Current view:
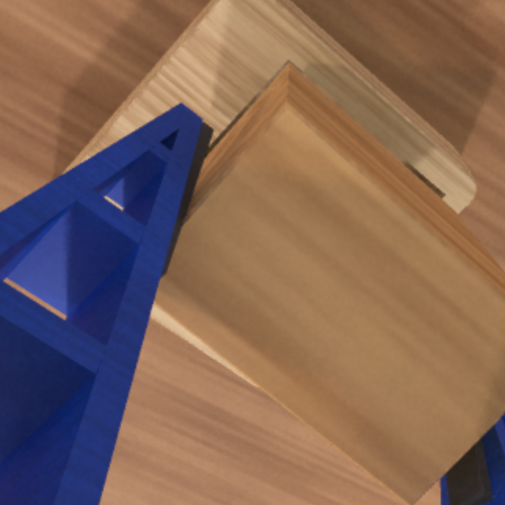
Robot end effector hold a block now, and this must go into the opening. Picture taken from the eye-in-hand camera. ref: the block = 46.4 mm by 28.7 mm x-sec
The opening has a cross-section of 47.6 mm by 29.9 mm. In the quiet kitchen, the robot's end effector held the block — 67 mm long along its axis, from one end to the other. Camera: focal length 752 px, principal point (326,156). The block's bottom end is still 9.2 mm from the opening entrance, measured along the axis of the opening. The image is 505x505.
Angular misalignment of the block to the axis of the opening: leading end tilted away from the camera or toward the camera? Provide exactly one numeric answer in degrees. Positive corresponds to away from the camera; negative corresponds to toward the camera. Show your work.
If it were straight, the block would be seen about 26° from end-on
It's seen about 14° from end-on
Its rear end leans 26 - 14 = 12° toward the camera, so its leading end points away from the camera
Answer: 12
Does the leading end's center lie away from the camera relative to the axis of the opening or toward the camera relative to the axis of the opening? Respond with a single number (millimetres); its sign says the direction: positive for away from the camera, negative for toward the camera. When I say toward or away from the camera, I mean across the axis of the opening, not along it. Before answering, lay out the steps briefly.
Leading end at (327,188), opening at (324,178)
Gap along the axis ≈ 9.2 mm
Pushed straight in, it lands at (323,171)
Its miss has a component of 7.0 px toward the camera
Scale that way ≈ 4.13 px/mm
Offset = 7.0 / 4.13 = 1.7 mm
Answer: -1.7
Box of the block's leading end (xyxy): [200, 65, 451, 303]
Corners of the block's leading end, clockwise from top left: (289,65), (451,210), (362,303), (200,166)
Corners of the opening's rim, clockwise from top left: (288,59), (446,194), (355,282), (196,160)
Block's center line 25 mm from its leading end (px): (333,221)
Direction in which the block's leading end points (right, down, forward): [-0.04, -0.19, 0.98]
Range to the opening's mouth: 16.6 cm
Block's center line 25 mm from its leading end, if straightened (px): (339,248)
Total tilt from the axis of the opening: 12°
